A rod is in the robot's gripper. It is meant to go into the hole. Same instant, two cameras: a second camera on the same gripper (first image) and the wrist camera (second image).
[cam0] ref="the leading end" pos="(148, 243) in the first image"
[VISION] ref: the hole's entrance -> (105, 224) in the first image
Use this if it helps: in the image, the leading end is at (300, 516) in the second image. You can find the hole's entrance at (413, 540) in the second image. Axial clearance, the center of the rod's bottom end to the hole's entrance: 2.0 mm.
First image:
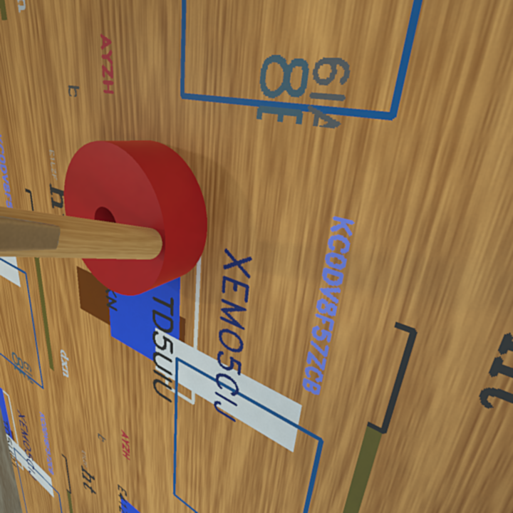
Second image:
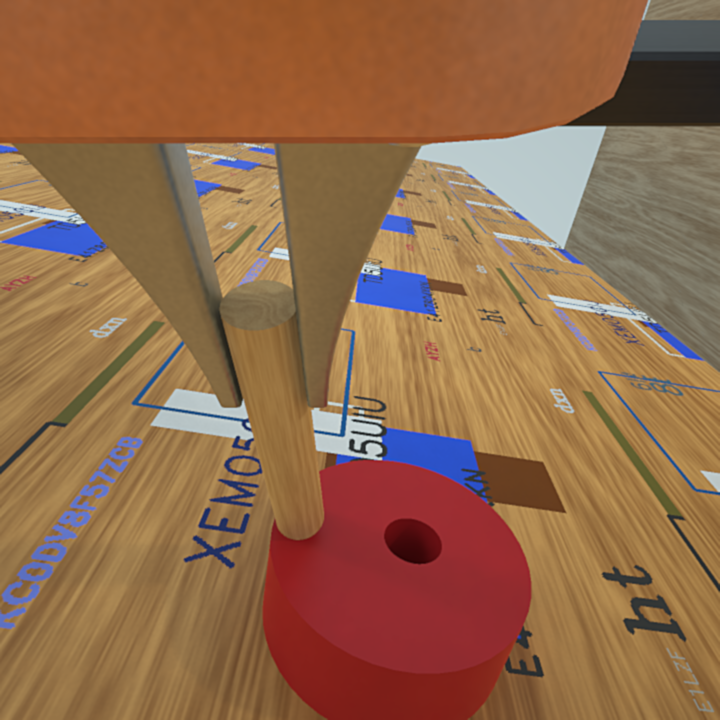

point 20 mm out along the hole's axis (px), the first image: (51, 236)
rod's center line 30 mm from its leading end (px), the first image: (75, 237)
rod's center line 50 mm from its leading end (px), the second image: (269, 357)
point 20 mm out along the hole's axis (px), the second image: (433, 469)
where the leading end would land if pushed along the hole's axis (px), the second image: (299, 523)
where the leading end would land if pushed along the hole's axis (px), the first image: (153, 242)
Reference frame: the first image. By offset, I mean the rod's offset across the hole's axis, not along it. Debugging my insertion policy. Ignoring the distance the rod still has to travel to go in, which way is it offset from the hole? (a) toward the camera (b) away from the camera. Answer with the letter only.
a
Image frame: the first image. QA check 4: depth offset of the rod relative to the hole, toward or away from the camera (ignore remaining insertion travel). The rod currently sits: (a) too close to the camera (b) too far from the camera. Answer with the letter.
a
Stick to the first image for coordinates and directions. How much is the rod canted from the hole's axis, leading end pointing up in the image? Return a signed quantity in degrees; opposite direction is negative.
-14.0
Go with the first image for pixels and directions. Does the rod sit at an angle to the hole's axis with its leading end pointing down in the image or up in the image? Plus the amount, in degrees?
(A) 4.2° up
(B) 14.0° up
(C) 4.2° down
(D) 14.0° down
D
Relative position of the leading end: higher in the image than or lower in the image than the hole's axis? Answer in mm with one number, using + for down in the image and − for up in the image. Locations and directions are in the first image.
10
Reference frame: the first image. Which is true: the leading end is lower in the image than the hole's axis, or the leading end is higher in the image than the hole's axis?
lower
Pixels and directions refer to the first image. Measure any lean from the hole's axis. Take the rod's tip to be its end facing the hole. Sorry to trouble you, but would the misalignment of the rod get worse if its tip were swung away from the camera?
Yes
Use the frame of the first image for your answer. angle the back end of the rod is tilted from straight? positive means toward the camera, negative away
+16.2°
